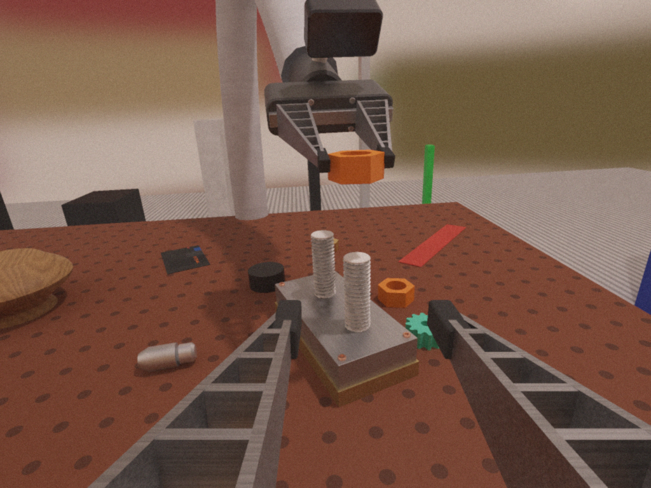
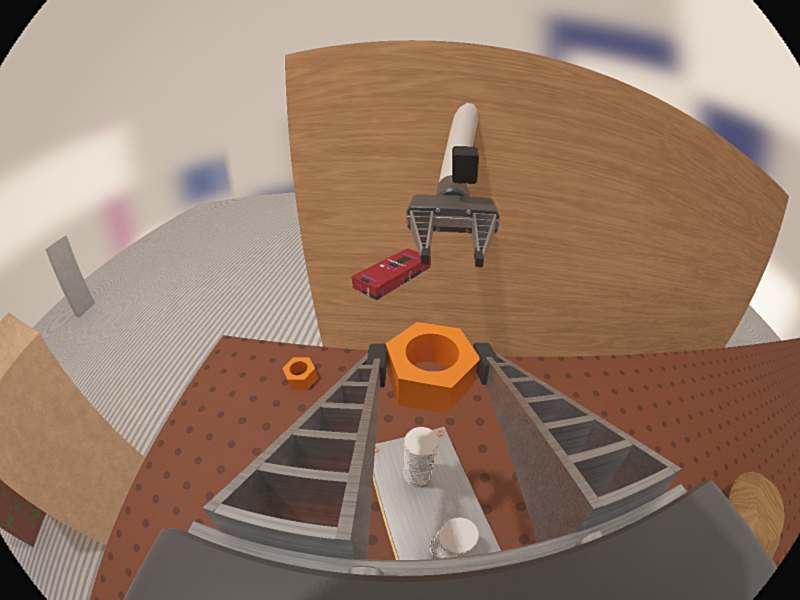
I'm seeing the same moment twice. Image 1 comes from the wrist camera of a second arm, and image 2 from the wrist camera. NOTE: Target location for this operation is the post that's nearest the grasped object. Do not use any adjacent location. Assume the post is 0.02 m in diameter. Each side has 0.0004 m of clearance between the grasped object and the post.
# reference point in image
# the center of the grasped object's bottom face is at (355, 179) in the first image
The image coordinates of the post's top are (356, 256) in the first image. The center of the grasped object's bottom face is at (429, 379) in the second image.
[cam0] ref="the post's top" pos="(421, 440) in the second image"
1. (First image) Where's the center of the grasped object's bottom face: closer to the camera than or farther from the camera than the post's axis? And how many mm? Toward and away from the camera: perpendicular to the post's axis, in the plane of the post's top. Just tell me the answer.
Closer, 0.2 mm

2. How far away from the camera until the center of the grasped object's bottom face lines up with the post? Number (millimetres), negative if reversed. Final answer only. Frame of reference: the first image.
0.2

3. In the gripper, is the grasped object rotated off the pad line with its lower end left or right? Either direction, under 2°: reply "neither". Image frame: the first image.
neither
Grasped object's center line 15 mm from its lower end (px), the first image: (355, 156)
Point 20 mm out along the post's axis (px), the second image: (424, 423)
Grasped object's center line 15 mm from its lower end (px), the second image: (432, 355)
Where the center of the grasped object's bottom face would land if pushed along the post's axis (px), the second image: (421, 440)
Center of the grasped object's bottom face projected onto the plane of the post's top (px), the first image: (356, 256)
